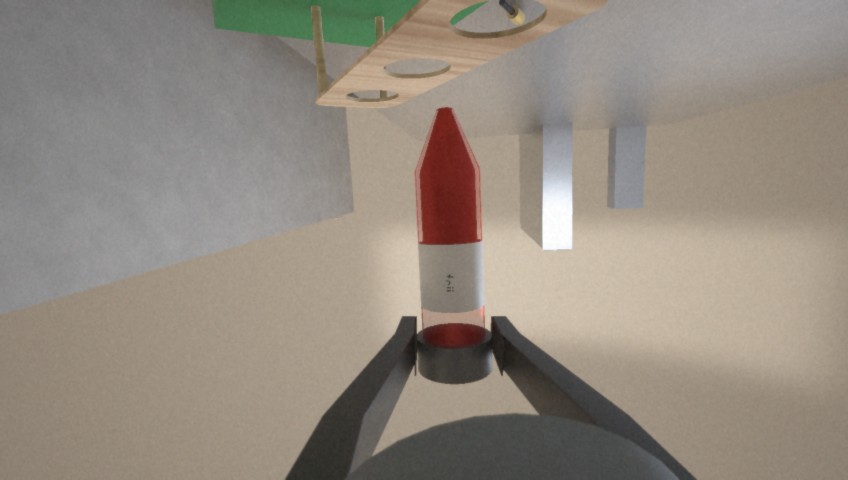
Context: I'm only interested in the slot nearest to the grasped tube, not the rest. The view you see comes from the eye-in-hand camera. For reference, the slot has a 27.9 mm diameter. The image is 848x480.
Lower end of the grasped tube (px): (444, 109)
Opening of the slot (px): (416, 69)
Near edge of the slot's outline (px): (415, 58)
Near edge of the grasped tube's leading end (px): (444, 107)
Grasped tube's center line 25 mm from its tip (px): (447, 171)
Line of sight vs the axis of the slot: 75°
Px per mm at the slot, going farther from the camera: 0.7
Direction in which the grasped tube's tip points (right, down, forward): [-0.05, -0.99, -0.10]
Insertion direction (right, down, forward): [-0.05, -0.99, -0.16]
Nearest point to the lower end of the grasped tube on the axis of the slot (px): (419, 111)
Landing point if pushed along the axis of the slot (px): (442, 66)
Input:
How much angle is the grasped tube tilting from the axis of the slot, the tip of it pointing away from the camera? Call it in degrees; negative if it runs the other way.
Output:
3
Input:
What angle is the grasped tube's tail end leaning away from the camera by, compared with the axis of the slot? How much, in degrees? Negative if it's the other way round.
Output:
-3
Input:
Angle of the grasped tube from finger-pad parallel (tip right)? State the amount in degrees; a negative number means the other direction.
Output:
-3
